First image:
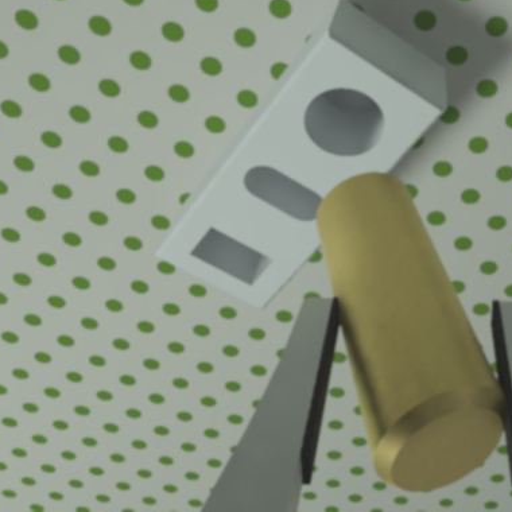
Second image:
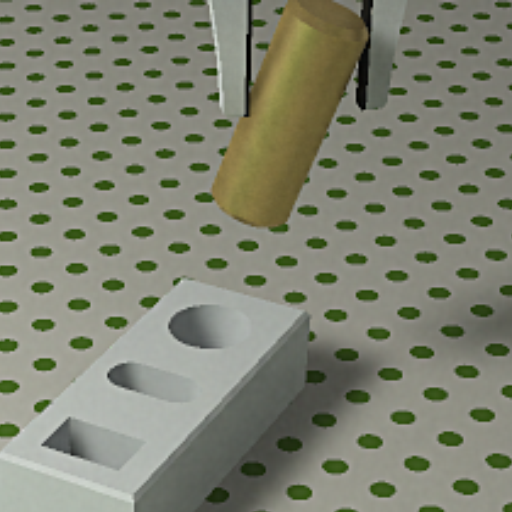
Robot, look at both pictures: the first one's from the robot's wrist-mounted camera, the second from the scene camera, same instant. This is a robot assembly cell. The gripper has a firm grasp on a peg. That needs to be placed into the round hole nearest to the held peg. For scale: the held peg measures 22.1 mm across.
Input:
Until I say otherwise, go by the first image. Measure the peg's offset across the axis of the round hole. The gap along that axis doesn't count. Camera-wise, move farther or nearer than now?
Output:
Farther
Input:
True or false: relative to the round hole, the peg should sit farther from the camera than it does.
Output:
True
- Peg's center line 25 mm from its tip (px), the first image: (392, 290)
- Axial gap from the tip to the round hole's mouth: 35 mm
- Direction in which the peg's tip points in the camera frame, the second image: [-0.31, 0.72, 0.61]
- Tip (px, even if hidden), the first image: (362, 206)
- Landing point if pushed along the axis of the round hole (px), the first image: (375, 122)
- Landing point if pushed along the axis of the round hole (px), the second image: (241, 323)
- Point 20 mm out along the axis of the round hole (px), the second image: (212, 262)
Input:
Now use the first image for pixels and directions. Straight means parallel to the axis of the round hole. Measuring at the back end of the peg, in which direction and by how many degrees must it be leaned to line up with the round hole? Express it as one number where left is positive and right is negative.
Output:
+19°
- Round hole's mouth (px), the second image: (210, 326)
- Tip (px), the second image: (247, 209)
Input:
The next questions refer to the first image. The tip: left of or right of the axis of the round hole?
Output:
Right
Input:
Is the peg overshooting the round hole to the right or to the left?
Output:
right
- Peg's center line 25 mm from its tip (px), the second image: (283, 124)
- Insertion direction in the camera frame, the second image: [0.02, 0.75, 0.67]
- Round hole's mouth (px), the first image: (344, 123)
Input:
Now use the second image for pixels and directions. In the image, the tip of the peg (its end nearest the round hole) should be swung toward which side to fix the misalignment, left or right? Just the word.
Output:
right
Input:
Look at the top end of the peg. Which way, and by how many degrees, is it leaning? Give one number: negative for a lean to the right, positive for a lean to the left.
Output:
-19°
